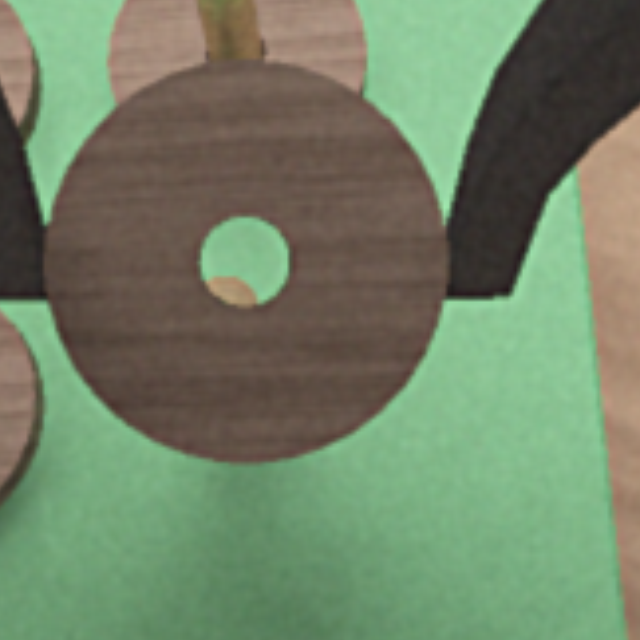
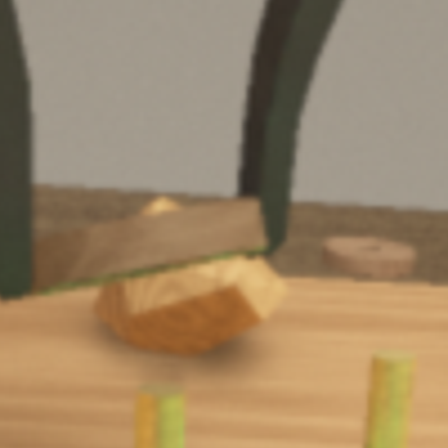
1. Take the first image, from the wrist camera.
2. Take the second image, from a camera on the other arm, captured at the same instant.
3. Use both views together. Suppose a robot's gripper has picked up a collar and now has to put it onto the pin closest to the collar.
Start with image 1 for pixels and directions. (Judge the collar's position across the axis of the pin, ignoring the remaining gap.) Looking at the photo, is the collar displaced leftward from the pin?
No
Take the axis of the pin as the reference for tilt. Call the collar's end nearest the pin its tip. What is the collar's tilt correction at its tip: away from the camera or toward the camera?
The tip needs 18° toward the camera.
